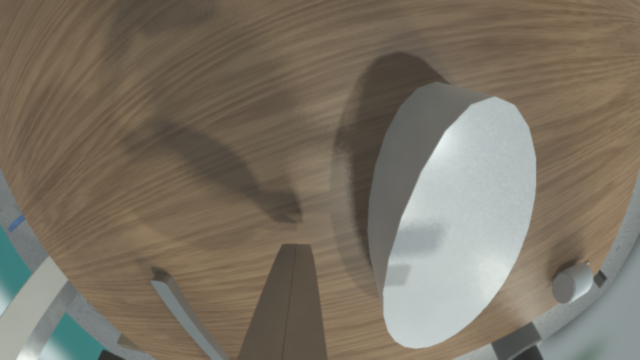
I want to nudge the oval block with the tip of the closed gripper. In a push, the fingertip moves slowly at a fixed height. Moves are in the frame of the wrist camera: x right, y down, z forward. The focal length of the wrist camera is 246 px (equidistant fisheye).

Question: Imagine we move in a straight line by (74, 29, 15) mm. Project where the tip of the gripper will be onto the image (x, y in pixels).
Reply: (424, 282)

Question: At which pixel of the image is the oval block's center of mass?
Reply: (442, 245)

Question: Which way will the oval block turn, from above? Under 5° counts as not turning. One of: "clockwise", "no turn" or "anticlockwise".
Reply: anticlockwise
